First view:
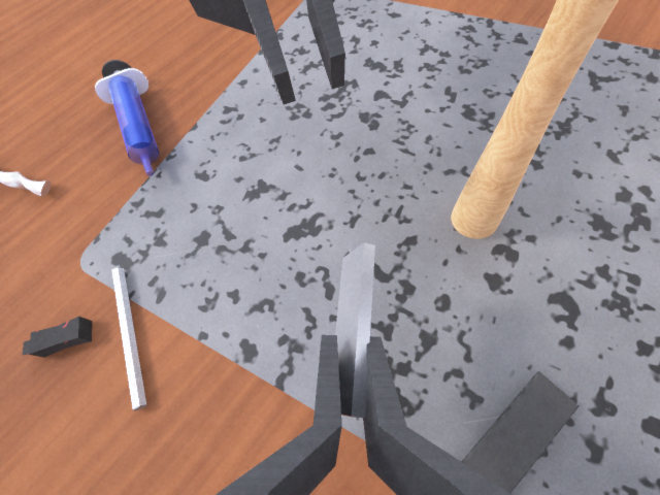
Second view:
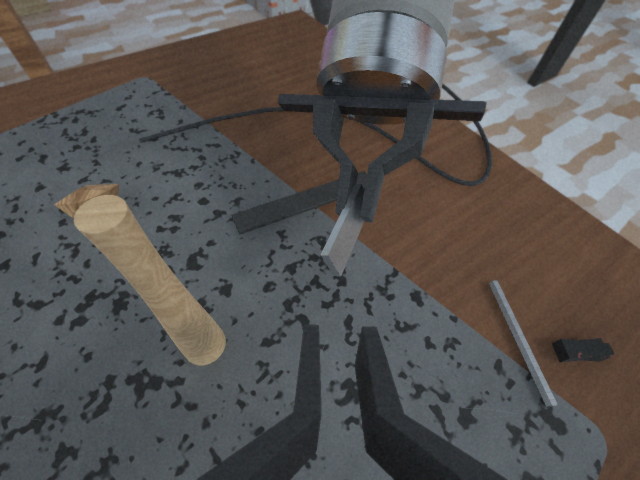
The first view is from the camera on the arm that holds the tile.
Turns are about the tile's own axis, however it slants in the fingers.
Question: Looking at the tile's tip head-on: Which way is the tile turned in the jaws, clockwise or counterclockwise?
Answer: Counterclockwise
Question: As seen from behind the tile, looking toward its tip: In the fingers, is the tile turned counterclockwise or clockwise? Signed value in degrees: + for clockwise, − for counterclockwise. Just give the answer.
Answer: 18.5
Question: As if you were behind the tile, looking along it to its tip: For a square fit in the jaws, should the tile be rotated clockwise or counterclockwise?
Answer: Counterclockwise
